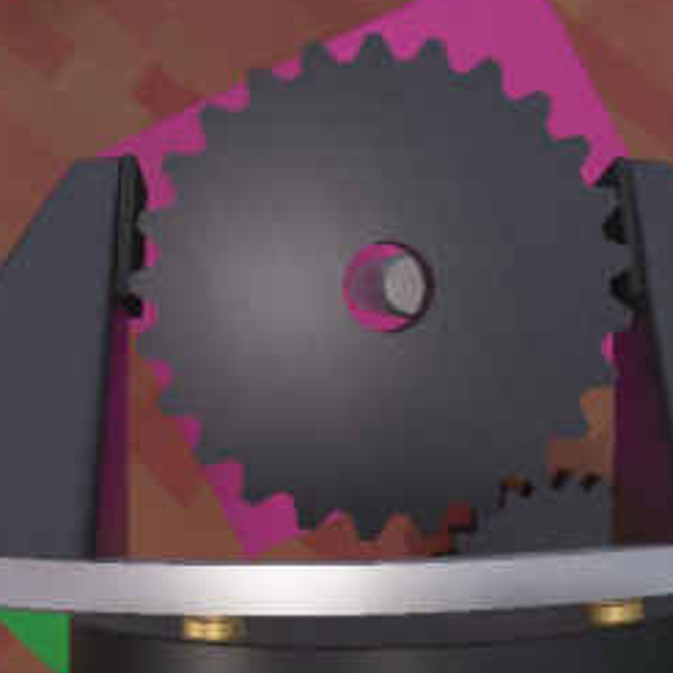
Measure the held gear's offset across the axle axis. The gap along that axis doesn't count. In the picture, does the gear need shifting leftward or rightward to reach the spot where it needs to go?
It needs shifting rightward.
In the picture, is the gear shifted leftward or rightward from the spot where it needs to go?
It's shifted leftward.
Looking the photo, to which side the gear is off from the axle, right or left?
Left
